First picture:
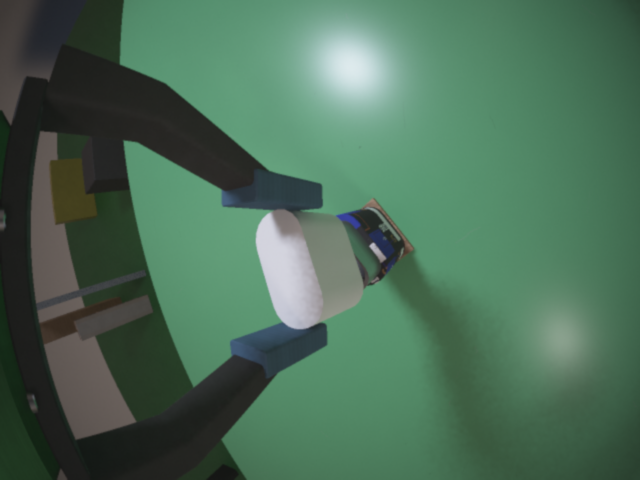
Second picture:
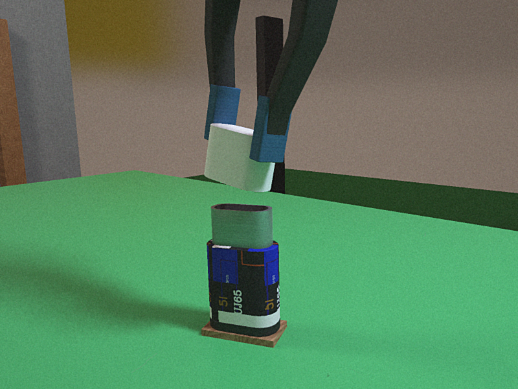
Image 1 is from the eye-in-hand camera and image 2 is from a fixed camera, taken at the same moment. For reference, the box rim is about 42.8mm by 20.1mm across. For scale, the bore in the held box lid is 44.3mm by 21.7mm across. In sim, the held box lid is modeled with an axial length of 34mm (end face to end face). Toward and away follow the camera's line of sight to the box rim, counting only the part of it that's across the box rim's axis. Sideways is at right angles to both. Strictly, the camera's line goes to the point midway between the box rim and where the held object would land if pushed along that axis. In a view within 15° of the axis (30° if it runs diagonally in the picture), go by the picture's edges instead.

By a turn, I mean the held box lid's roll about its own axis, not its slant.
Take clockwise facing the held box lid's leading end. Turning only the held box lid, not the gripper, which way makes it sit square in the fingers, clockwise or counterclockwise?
counterclockwise
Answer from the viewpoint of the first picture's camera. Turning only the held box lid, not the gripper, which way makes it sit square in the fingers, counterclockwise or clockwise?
clockwise
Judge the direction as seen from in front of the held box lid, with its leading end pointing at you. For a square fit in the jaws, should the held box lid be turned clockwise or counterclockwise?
counterclockwise
